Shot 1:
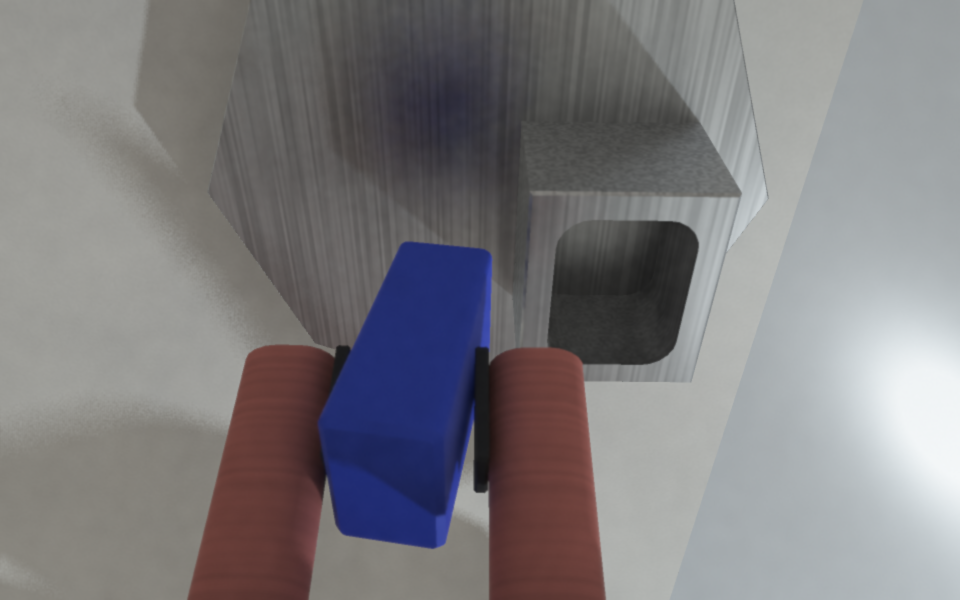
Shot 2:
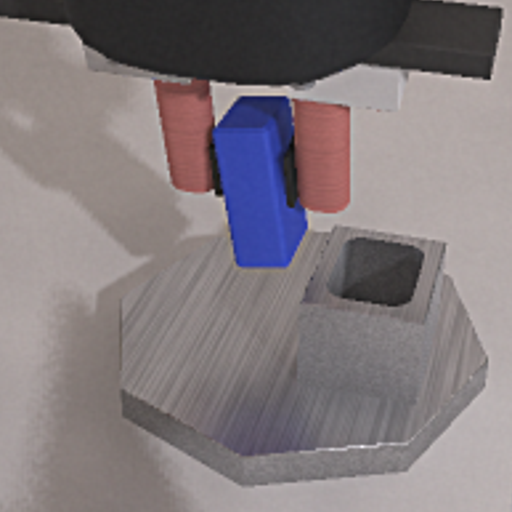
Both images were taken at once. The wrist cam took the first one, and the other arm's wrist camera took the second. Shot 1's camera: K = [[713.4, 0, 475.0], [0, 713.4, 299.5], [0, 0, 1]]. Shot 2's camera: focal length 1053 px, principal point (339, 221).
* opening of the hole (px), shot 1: (619, 298)
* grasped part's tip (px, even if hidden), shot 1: (447, 298)
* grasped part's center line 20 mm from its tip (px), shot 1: (414, 398)
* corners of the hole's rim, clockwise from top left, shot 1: (558, 219), (705, 221), (671, 365), (544, 363)
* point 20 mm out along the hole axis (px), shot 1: (645, 400)
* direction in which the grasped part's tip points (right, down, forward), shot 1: [0.16, -0.59, 0.79]
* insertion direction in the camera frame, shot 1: [0.00, -0.61, 0.79]
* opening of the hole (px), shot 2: (376, 270)
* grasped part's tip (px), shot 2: (273, 248)
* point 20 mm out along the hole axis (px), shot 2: (382, 192)
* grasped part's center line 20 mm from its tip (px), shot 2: (260, 169)
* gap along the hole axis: 1.1 mm
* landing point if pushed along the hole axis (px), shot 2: (273, 252)
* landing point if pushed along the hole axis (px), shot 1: (447, 293)

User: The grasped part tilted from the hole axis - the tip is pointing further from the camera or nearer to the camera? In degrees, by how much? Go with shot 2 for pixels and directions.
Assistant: nearer, 3°

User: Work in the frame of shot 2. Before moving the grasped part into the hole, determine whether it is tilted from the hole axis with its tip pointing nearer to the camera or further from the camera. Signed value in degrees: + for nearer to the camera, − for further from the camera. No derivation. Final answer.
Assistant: 3

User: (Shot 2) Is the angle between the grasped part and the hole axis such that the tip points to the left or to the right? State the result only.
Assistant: right

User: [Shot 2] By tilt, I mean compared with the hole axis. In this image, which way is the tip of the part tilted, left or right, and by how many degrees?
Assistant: Right, 9 degrees

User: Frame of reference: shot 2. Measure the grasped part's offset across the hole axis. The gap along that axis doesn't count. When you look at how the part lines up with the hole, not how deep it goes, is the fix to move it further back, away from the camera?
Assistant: No

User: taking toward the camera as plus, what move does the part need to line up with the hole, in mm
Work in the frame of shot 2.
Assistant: +5.6 mm

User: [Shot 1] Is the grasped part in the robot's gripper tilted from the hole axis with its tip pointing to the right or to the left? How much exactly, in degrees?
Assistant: right, 9°

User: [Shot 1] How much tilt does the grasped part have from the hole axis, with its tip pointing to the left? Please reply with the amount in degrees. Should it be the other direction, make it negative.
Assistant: -9
